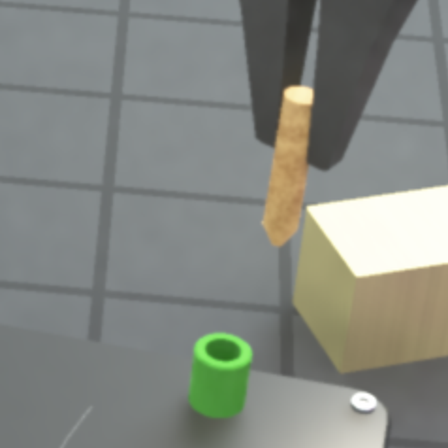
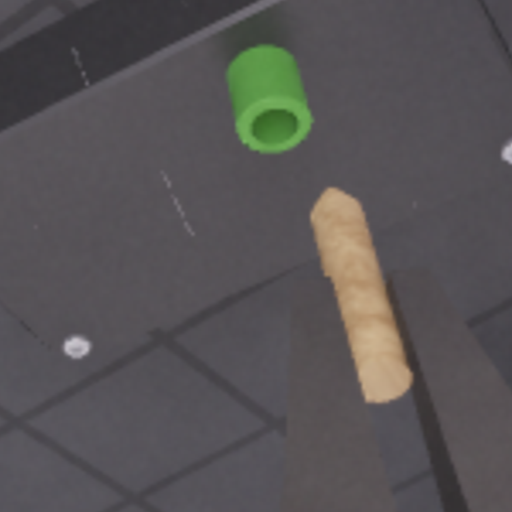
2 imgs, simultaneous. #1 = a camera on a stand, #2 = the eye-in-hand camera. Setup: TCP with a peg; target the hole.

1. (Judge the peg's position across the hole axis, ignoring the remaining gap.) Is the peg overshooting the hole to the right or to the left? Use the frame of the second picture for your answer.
right
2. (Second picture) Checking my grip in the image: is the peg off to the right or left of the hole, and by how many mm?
Right, 4.8 mm
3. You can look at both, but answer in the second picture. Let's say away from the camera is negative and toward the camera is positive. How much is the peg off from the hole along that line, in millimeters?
+6.8 mm
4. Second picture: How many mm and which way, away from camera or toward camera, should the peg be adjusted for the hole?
6.8 mm away from the camera.
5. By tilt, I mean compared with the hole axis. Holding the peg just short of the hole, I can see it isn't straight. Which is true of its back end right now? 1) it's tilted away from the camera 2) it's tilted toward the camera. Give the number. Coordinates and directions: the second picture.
2
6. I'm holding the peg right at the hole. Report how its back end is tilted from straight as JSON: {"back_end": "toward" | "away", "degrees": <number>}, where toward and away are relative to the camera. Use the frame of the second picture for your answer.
{"back_end": "toward", "degrees": 5}
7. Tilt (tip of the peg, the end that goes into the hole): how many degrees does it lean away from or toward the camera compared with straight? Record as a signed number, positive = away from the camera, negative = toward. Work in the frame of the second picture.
5°
